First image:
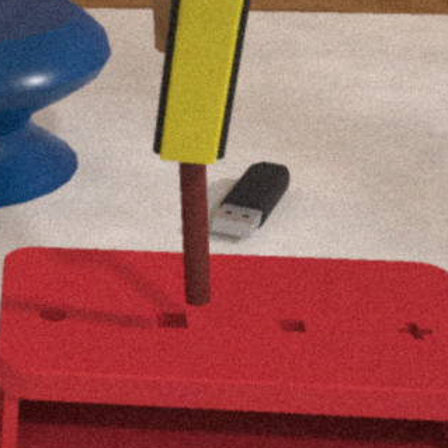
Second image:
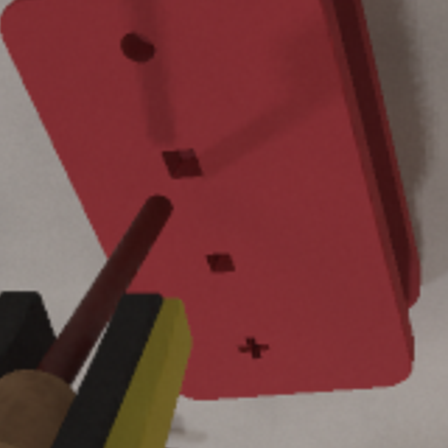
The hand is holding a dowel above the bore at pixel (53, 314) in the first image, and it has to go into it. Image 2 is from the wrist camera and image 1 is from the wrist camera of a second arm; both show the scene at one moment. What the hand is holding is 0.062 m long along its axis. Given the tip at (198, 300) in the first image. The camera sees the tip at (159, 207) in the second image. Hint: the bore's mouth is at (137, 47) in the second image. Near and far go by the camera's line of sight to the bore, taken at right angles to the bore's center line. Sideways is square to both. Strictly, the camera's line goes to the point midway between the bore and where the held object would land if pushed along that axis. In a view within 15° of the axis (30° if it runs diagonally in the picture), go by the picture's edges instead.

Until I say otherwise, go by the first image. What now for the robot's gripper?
Swing the dowel's back end 10° right and 3° toward the camera, pivoting on its tip. Shift the dowel 29.1 mm left. Then slide it straight in.

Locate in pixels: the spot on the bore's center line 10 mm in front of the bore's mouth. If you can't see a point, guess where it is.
(56, 272)

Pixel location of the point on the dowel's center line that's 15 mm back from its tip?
(195, 231)

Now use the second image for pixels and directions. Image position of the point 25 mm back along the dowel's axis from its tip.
(109, 287)

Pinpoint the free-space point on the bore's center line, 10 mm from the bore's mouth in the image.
(116, 78)

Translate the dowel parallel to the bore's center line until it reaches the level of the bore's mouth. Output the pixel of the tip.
(170, 183)

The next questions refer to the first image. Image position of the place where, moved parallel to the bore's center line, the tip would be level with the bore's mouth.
(193, 329)
